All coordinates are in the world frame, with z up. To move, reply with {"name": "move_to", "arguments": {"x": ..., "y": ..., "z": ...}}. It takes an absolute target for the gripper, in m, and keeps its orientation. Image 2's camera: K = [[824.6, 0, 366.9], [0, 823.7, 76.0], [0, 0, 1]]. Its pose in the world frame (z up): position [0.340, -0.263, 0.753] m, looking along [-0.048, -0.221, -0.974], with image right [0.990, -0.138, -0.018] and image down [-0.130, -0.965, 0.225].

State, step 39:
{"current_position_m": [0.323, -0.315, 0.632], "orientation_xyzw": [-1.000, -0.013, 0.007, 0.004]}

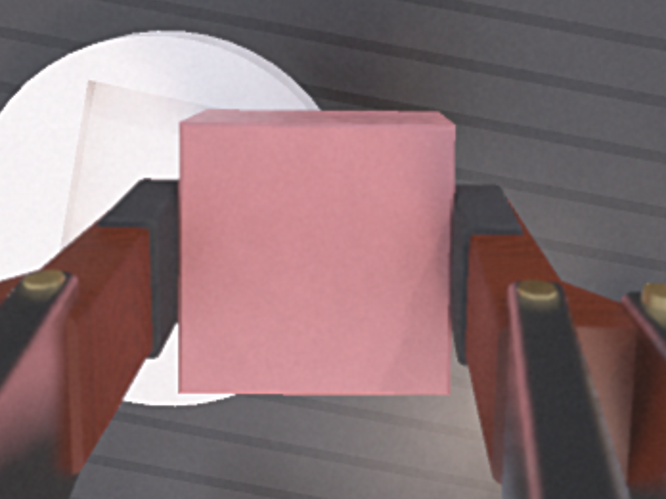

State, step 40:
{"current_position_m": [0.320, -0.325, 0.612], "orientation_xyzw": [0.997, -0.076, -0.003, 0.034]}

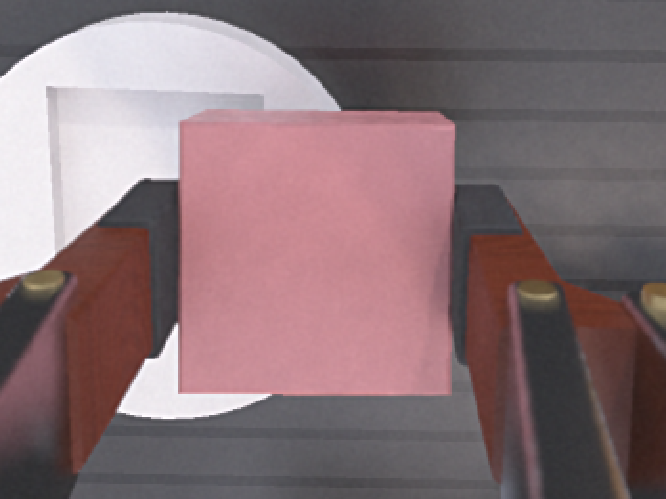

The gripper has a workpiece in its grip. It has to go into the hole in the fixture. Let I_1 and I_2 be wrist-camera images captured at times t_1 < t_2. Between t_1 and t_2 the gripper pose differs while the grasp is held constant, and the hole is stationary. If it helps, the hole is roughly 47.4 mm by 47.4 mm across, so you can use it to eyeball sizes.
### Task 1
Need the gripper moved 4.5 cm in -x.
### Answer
{"name": "move_to", "arguments": {"x": 0.275, "y": -0.325, "z": 0.612}}

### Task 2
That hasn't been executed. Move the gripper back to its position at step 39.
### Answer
{"name": "move_to", "arguments": {"x": 0.323, "y": -0.315, "z": 0.632}}
